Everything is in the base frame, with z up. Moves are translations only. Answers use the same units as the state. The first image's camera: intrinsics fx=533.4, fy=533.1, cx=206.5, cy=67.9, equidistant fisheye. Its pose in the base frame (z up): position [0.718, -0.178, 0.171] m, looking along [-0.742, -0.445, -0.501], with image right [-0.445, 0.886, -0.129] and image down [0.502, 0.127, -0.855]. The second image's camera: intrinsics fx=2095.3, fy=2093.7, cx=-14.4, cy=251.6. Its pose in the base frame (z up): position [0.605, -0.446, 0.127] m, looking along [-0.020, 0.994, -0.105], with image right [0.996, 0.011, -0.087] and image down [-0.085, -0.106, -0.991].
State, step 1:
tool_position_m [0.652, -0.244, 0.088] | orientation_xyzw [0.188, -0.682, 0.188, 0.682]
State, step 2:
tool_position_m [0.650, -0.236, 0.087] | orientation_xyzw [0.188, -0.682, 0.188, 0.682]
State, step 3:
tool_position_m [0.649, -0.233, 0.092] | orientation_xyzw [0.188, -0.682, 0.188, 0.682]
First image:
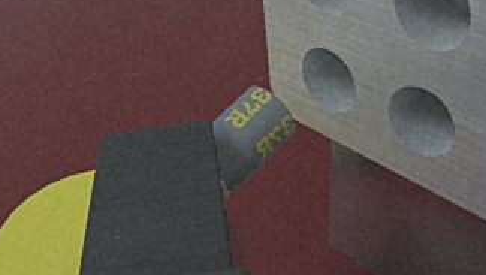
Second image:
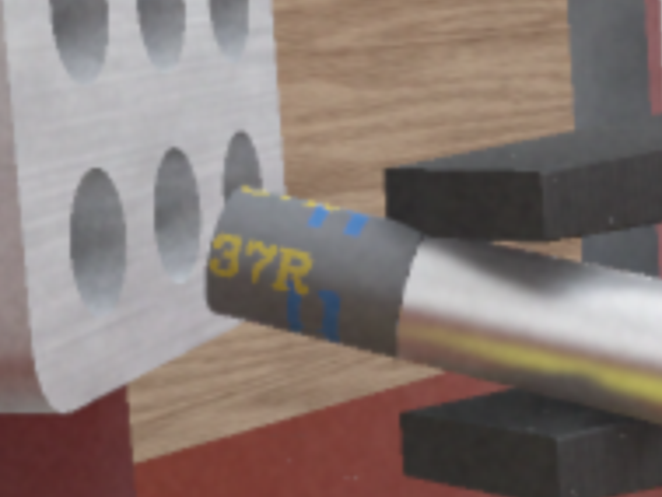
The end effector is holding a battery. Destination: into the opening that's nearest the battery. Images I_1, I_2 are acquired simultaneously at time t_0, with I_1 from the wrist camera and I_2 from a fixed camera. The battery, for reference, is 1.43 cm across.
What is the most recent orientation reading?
[0.188, -0.682, 0.188, 0.682]
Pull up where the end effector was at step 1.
[0.652, -0.244, 0.088]
